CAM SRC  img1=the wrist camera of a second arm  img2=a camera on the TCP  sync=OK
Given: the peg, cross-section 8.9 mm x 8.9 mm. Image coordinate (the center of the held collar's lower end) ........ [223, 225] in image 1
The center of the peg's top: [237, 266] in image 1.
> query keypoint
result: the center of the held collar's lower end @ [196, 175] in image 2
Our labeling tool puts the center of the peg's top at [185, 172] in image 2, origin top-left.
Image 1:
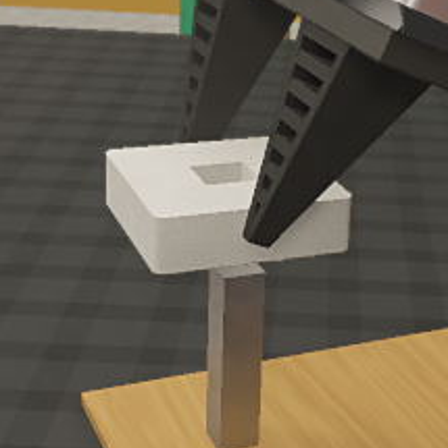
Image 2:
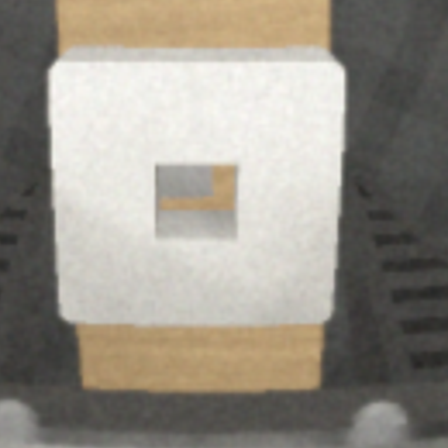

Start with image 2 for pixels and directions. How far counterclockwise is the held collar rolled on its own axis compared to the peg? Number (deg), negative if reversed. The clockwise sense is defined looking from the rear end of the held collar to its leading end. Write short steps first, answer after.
Across its leading end, its midline runs from [67, 173] to [326, 173]
Matched to the peg, that would run from [67, 176] to [326, 170]
So it's rolled about 1° clockwise
Final answer: -1

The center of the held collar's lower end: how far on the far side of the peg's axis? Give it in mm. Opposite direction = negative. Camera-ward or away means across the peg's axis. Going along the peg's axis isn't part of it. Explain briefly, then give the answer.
Image 2: leading end at [196, 175], peg at [185, 172]
Image 1: leading end at [223, 225], peg at [237, 266]
Let g be the gap along the axis, d the offset away from image 2's camera, and s the offset to the right in image 2
s ≈ 1.8 mm
In image 2 it looks 0.3 mm out along the axis: 0.33 g + 0.94 d - 0.02 s = 0.3
In image 1 it looks 8.4 mm out along the axis: 0.91 g + 0.13 d + 0.39 s = 8.4
Solving: g = 8.9 mm, d = -2.8 mm
Final answer: -2.8
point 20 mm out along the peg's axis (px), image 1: [240, 176]
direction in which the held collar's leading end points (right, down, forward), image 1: [-0.06, 0.95, 0.30]
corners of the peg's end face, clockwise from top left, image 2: [157, 147], [212, 146], [212, 197], [158, 198]
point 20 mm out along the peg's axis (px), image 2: [183, 218]
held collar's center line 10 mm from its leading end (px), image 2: [196, 198]
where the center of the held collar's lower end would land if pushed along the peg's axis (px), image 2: [196, 157]
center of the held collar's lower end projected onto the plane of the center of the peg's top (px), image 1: [222, 264]
